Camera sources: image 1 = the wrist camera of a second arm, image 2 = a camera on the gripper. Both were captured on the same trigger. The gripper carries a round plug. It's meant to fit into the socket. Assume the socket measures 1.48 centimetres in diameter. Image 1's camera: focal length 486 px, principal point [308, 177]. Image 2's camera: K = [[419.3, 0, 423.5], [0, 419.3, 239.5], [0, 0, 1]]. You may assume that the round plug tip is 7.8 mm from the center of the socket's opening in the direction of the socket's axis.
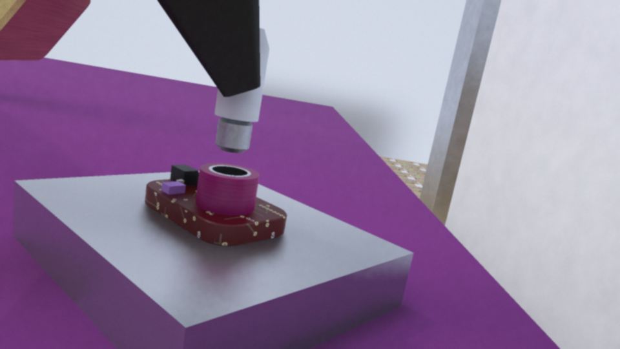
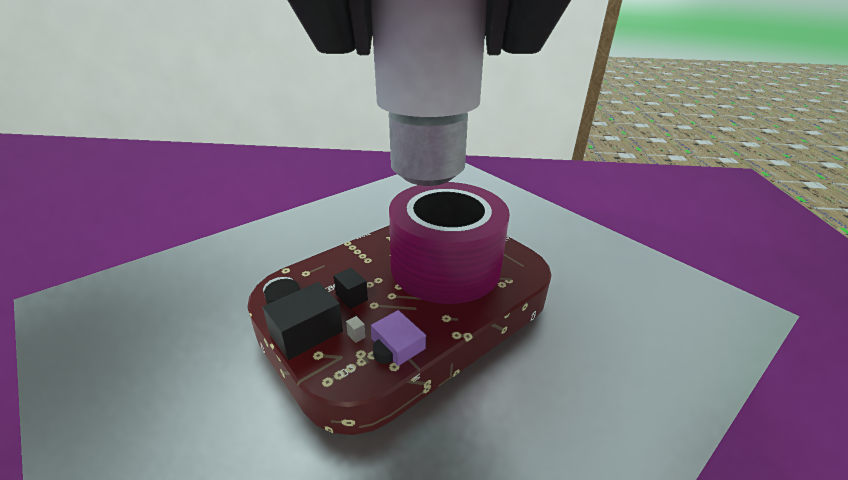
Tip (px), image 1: [231, 150]
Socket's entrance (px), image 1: [230, 170]
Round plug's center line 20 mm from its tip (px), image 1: [238, 102]
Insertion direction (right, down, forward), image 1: [-0.17, 0.96, 0.23]
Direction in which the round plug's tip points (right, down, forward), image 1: [-0.18, 0.96, 0.21]
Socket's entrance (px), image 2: [449, 208]
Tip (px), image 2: [428, 174]
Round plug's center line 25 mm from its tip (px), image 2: [428, 31]
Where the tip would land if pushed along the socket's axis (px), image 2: [427, 209]
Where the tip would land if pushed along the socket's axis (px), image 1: [229, 168]

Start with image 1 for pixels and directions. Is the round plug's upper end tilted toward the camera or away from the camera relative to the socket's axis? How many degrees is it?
Away, 1.2°

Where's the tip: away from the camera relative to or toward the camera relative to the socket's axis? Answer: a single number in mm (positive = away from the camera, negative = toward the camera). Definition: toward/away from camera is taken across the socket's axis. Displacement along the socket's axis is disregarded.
4.5
